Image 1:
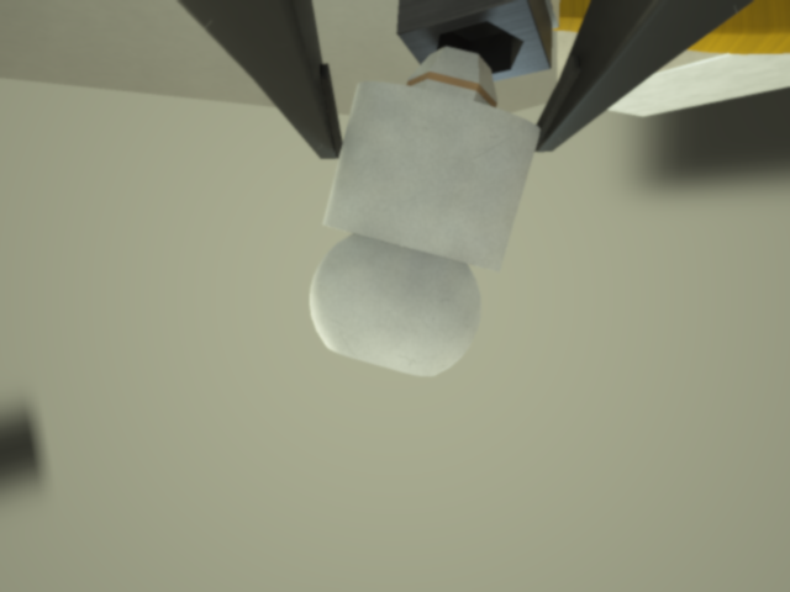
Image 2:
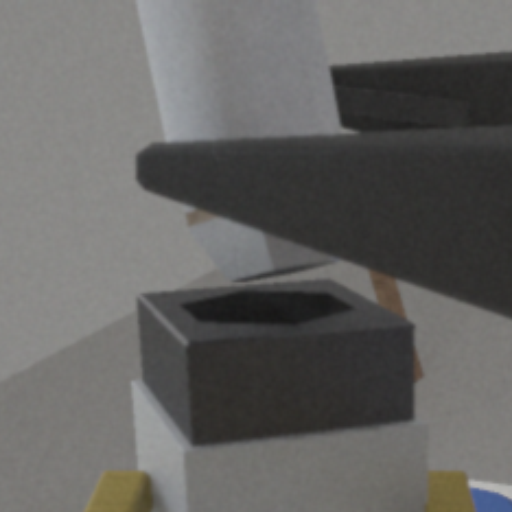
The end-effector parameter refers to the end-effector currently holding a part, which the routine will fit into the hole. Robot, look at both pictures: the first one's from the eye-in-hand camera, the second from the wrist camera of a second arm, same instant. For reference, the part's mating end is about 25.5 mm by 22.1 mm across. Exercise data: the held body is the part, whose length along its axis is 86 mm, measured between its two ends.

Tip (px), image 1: (460, 61)
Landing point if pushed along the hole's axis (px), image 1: (461, 48)
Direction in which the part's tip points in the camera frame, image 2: [0.20, 0.97, 0.14]
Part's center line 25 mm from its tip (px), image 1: (436, 152)
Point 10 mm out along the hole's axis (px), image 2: (264, 235)
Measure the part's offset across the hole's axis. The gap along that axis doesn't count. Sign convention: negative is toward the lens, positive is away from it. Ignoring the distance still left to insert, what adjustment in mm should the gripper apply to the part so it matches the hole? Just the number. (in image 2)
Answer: -4.2
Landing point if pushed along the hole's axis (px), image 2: (285, 300)
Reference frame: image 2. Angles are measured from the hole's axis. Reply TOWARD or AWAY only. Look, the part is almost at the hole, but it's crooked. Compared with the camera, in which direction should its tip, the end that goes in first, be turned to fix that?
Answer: AWAY
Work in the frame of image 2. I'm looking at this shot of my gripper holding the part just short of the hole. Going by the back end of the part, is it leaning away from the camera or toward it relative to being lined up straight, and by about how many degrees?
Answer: Away from the camera, 14°
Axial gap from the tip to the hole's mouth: 4.1 mm
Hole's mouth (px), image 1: (477, 53)
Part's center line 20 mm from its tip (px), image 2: (256, 130)
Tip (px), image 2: (284, 271)
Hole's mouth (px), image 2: (267, 306)
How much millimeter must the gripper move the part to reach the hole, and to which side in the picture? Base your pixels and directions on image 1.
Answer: 4.5 mm to the right
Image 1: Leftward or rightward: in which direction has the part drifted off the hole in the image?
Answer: Leftward
